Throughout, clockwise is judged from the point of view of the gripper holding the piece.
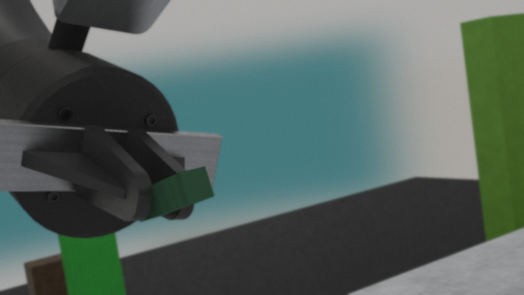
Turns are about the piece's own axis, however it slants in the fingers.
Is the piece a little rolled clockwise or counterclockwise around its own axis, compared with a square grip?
Clockwise
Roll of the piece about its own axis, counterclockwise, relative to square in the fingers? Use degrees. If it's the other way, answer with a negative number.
-13
